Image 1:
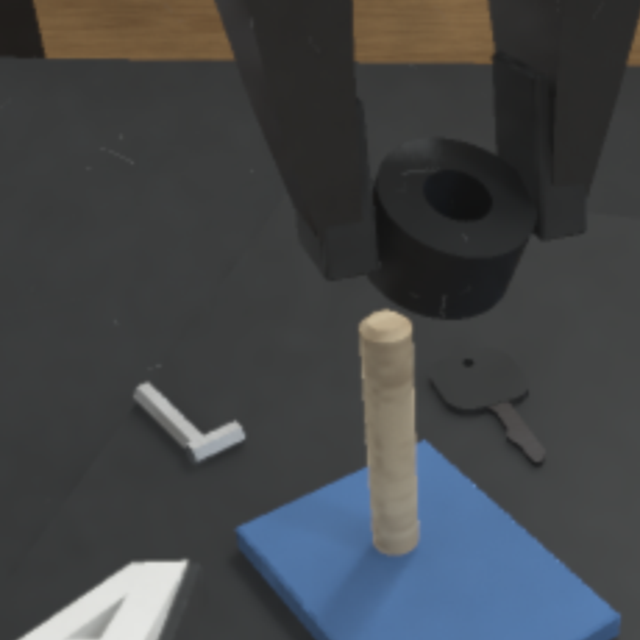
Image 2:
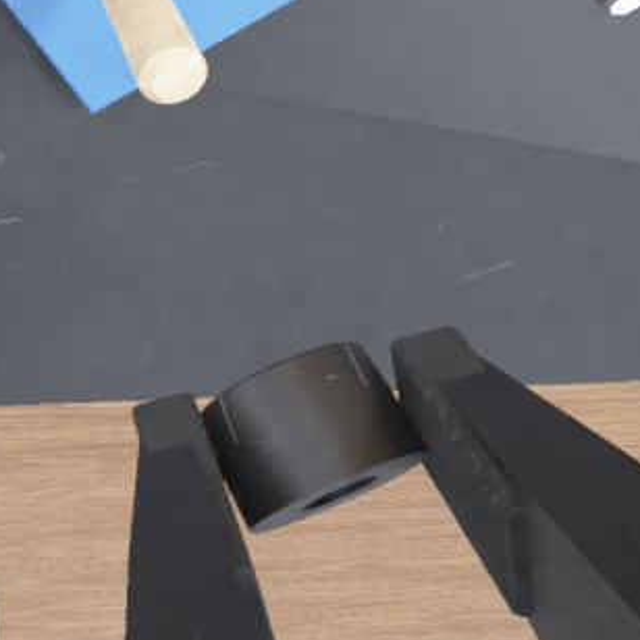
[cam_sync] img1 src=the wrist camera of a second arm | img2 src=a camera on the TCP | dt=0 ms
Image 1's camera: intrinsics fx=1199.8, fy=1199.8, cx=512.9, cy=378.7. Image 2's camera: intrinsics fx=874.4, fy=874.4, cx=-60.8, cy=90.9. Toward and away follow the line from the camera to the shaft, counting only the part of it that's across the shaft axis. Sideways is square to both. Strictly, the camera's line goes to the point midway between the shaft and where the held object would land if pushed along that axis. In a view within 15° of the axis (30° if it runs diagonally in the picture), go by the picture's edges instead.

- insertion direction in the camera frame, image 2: [-0.06, -0.58, 0.81]
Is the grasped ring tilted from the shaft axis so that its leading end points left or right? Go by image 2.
left
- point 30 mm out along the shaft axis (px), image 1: [379, 196]
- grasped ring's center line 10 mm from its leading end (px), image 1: [448, 221]
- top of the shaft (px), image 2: [176, 82]
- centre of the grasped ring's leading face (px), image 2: [277, 386]
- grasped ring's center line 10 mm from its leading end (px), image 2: [314, 450]
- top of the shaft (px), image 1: [385, 320]
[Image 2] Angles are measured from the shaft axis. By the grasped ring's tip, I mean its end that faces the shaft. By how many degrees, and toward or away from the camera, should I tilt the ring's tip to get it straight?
20.3 degrees, away from the camera.
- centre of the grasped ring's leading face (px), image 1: [434, 260]
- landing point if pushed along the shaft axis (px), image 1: [437, 414]
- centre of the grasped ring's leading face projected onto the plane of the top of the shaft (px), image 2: [207, 224]
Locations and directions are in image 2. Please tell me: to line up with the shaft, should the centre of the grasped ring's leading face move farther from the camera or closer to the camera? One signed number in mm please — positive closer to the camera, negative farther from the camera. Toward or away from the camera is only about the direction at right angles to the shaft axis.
34.2
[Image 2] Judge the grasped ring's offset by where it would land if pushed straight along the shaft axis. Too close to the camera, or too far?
Too far.
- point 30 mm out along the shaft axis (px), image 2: [237, 209]
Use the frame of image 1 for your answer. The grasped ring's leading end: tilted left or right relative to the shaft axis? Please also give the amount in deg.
14.2° left
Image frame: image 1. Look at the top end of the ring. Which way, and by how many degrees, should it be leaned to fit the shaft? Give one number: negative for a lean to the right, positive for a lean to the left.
+14.2°
